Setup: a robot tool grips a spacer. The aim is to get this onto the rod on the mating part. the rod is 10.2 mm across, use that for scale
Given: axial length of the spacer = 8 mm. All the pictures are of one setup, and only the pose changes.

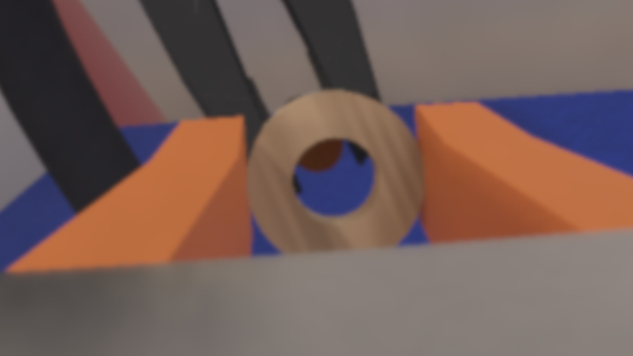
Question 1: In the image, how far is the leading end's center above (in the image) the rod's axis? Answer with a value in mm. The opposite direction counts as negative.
0.0
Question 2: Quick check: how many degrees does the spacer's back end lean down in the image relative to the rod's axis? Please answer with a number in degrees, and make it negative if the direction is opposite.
0
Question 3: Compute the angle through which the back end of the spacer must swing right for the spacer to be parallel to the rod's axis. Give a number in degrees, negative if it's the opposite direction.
0
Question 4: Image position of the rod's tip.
(317, 146)
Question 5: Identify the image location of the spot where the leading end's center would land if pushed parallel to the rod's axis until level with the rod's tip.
(317, 146)

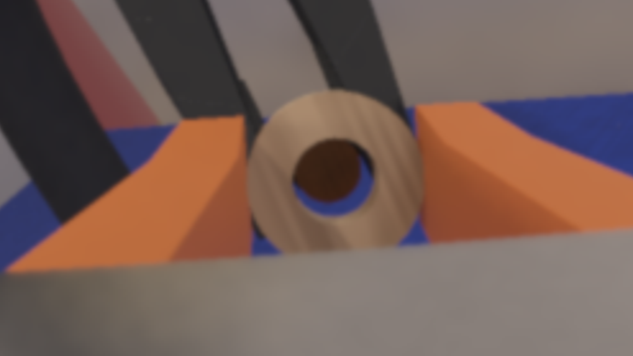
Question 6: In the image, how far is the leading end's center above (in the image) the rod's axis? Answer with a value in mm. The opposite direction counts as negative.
0.0
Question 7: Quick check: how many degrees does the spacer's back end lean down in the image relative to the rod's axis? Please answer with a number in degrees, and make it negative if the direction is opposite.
0
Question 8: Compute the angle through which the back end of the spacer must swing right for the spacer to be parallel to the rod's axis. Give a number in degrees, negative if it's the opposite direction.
0
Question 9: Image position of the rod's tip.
(328, 169)
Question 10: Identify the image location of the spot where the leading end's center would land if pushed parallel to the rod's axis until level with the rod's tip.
(329, 169)

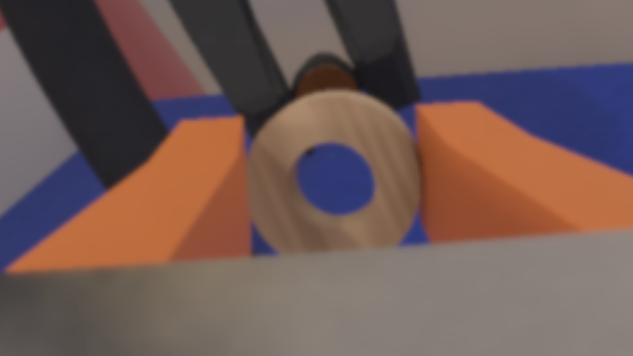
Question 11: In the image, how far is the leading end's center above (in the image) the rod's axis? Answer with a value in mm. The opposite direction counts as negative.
-9.8
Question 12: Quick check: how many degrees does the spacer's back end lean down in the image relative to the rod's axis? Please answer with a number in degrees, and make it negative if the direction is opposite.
+4
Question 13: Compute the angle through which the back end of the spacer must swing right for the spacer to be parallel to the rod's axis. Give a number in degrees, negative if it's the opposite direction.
+8
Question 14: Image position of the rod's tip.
(327, 97)
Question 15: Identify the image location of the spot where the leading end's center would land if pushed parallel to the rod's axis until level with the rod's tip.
(335, 156)

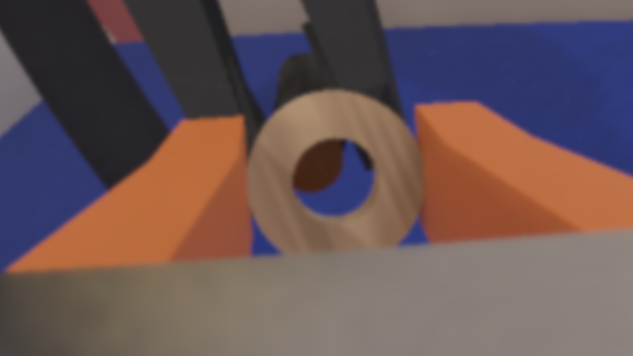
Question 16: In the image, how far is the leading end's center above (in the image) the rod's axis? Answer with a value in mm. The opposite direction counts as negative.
-0.6
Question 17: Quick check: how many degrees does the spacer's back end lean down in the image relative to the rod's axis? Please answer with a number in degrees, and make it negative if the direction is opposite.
-5
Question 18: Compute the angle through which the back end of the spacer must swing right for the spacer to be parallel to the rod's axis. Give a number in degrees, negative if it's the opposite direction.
-1
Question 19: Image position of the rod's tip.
(310, 160)
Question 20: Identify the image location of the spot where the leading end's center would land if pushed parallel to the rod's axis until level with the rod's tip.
(330, 164)

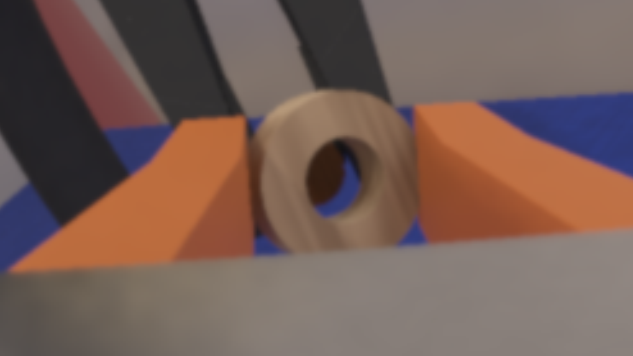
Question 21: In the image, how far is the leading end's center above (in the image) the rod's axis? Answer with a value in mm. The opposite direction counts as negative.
-0.1
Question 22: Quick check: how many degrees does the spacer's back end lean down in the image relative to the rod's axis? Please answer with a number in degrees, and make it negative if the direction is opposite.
-2
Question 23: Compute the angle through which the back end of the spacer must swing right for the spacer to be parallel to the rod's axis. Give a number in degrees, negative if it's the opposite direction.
-20
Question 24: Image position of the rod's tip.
(310, 172)
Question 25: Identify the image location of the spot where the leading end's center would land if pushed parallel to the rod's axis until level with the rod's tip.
(322, 173)

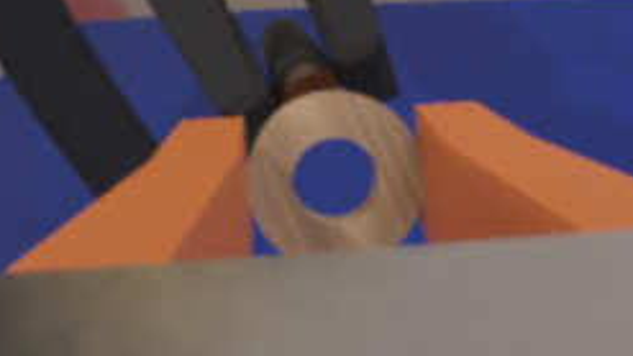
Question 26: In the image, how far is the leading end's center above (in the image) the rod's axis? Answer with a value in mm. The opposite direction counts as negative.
-6.7
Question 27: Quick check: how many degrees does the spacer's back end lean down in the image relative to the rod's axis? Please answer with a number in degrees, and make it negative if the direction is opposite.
-6
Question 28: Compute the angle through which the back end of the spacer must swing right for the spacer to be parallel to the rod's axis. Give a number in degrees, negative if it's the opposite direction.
+2
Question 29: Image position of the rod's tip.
(315, 103)
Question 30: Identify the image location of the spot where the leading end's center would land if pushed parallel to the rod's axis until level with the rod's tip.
(319, 143)

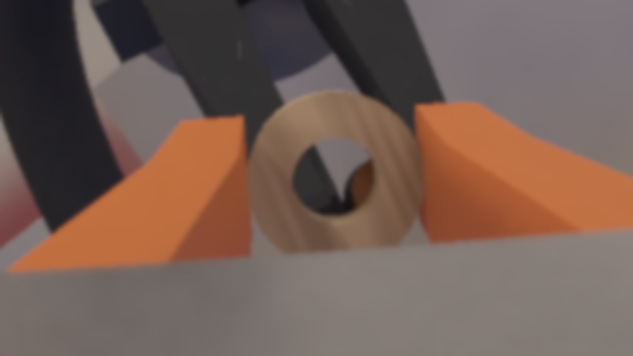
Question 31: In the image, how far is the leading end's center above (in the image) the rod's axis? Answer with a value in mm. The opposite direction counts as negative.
+1.0
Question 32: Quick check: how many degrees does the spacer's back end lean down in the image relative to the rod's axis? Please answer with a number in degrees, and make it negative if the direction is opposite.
+10
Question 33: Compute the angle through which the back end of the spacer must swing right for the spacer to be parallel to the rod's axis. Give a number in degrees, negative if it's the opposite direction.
-4
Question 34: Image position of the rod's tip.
(385, 187)
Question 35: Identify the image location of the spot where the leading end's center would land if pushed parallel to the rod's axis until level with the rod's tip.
(334, 181)

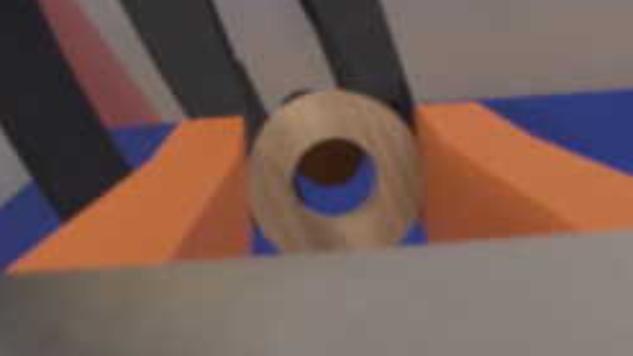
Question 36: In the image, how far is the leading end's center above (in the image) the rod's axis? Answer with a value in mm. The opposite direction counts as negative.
-3.3
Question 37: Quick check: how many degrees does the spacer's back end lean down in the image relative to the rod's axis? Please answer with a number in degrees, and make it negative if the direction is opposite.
0
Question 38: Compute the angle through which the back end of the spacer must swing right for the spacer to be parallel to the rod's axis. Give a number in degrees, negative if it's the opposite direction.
0
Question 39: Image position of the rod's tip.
(329, 152)
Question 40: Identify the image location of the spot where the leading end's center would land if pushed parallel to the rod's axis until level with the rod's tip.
(332, 175)
